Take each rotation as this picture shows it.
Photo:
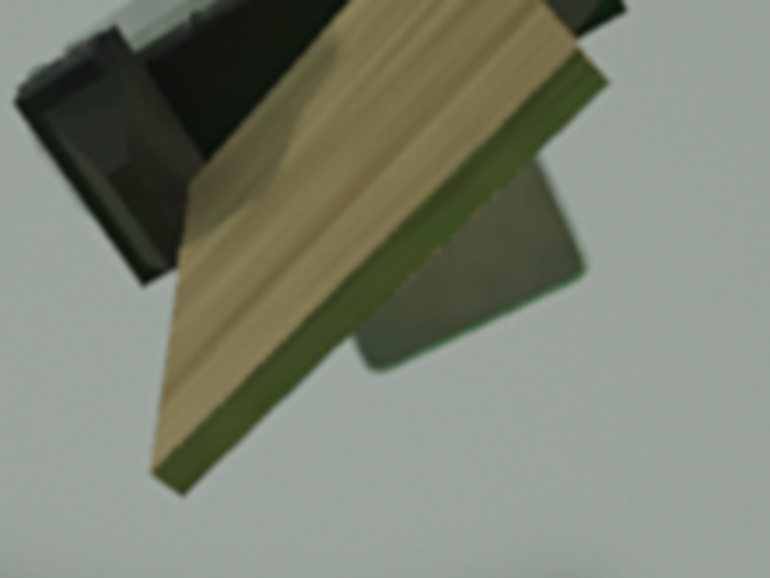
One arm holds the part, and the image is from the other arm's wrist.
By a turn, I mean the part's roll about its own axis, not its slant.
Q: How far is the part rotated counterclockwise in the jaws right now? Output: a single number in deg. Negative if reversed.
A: 17.8
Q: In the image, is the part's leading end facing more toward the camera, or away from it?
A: toward
